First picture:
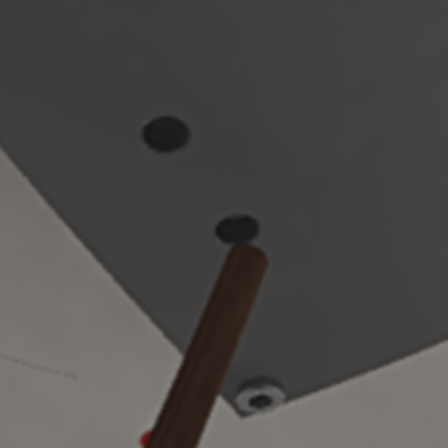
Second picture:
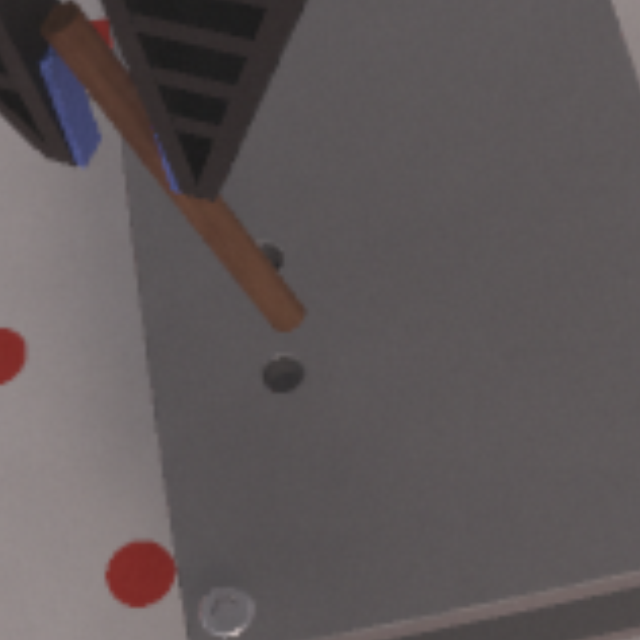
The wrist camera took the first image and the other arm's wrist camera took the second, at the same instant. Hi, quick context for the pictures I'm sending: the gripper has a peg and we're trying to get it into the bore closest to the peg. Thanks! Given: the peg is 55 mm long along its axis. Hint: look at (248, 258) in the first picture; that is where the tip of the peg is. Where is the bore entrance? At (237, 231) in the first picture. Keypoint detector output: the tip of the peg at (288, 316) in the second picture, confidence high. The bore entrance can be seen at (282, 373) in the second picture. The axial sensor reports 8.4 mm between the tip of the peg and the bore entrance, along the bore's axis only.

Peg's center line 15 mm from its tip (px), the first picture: (209, 356)
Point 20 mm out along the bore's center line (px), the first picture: (251, 359)
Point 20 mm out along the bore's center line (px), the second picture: (262, 295)
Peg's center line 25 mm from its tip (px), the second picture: (195, 196)
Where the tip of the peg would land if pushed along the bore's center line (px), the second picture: (296, 348)
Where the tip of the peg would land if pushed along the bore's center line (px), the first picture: (241, 208)
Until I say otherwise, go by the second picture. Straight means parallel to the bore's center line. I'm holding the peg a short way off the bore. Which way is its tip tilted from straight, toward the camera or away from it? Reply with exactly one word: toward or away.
toward
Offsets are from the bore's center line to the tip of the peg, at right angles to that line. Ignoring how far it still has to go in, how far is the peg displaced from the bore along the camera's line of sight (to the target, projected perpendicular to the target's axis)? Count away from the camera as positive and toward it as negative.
+3 mm
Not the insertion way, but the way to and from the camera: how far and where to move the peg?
3 mm closer to the camera
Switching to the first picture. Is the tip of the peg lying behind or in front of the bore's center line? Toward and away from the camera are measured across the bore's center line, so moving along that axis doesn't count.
In front
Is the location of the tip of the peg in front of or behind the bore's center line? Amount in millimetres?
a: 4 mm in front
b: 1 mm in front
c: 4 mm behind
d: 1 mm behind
a
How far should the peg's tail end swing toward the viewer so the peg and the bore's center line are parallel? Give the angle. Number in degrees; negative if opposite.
-3
